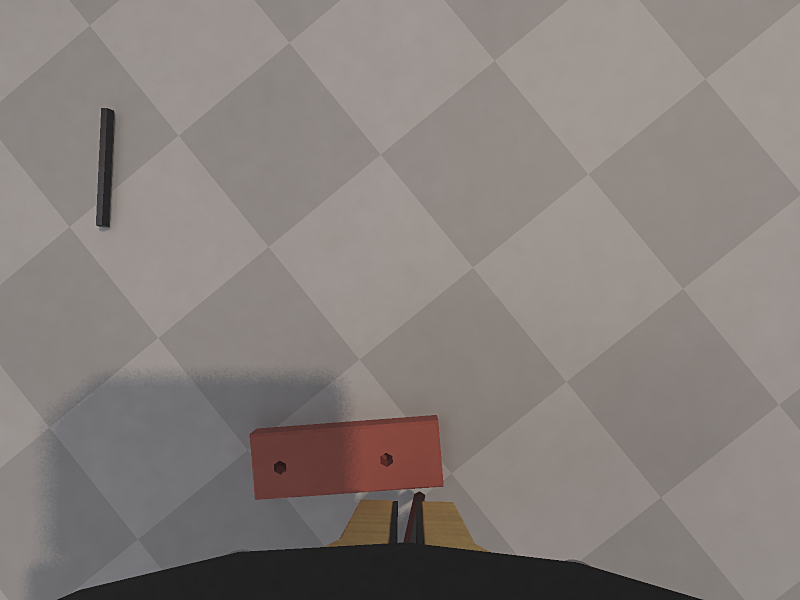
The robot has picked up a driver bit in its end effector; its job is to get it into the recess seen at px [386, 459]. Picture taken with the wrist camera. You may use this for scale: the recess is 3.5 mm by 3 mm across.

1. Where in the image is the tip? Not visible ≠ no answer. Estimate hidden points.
(419, 497)

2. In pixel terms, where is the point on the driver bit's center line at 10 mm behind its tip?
(415, 520)

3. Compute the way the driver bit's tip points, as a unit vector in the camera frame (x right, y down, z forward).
[0.15, -0.01, 0.99]

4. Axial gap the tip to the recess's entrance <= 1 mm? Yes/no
Yes

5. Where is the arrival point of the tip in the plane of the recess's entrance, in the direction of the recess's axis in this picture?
(419, 496)

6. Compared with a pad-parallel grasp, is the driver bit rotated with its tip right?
Yes

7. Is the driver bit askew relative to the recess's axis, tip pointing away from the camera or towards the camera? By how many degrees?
1° towards

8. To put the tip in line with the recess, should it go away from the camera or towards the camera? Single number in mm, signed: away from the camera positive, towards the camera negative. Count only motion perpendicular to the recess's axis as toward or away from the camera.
-8

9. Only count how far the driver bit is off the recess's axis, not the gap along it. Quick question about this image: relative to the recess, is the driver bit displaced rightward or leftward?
It's displaced rightward.

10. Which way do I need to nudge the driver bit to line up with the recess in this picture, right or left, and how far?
Left, 8 mm
